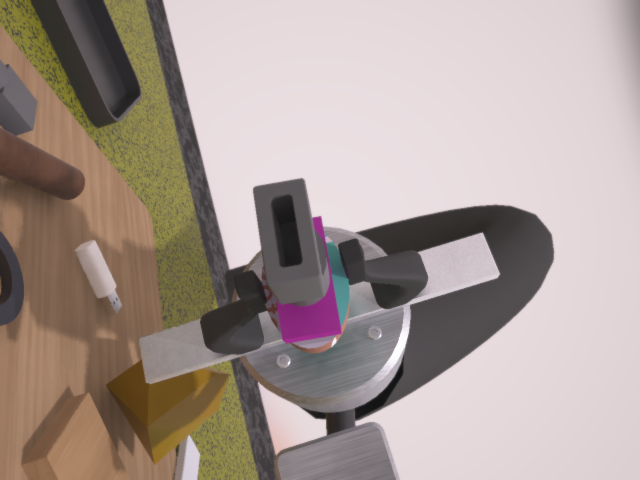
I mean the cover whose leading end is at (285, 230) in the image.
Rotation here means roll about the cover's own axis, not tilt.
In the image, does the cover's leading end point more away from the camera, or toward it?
Toward
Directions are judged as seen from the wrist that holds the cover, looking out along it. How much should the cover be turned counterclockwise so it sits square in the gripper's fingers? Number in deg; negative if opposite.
-7
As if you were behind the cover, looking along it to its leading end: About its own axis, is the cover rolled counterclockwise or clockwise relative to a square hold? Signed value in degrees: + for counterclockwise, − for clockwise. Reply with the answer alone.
7
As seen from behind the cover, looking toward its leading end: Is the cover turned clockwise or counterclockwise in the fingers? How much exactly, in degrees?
Counterclockwise, 7°
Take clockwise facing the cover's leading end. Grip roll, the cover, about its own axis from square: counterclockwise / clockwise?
Clockwise
